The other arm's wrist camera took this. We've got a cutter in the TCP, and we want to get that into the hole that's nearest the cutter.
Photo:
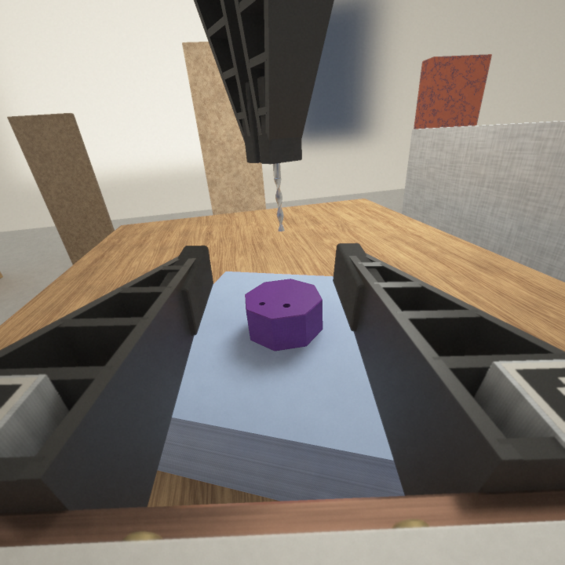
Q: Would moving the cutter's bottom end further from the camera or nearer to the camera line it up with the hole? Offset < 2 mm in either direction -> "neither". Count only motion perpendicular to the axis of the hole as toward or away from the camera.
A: neither

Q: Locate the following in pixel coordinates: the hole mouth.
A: [286, 305]

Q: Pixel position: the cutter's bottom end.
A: [281, 231]

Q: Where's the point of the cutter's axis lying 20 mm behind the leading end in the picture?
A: [278, 197]

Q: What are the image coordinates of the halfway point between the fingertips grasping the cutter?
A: [273, 161]

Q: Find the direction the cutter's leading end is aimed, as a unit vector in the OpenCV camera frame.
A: [0.07, 0.89, 0.46]

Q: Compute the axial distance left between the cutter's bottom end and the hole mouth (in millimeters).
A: 52.8

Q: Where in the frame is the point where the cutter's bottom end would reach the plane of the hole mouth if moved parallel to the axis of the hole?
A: [286, 305]

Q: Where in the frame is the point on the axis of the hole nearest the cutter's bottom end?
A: [281, 231]

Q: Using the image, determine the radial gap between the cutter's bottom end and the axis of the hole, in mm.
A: 0.0
